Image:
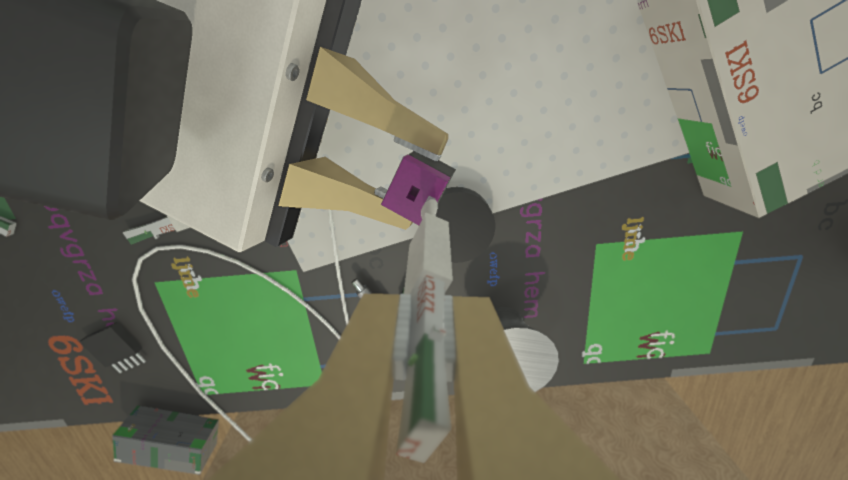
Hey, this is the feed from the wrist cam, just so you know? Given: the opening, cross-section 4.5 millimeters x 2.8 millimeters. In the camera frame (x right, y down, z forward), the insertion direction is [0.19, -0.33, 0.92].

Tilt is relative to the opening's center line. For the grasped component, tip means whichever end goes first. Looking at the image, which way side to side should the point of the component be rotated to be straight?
Right
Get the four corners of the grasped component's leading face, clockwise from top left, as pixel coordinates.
[428, 195], [435, 198], [430, 209], [423, 206]
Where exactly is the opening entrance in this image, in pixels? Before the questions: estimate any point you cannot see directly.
[412, 193]
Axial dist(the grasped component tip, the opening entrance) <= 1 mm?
Yes
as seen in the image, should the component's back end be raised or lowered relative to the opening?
it should be raised.
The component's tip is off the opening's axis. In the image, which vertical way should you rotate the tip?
Down
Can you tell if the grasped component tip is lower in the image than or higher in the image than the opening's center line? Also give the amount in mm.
2 mm lower
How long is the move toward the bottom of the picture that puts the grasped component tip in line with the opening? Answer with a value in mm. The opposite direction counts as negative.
-2
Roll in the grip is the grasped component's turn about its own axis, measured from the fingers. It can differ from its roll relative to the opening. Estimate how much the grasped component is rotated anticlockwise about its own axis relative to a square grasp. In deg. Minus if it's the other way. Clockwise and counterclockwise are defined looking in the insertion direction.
-23
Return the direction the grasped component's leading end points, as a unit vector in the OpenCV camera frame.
[0.02, -0.49, 0.87]
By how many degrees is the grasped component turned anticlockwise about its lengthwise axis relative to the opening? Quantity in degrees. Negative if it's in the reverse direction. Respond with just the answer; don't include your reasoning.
+1
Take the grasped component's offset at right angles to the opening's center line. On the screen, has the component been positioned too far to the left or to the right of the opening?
It has been positioned too far to the right.
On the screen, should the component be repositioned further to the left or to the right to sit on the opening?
It should be repositioned further to the left.
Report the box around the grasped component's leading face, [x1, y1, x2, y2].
[423, 195, 435, 209]
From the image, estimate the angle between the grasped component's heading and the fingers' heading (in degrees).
0
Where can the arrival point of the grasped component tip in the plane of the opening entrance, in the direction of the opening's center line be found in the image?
[429, 202]
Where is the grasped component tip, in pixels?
[429, 202]
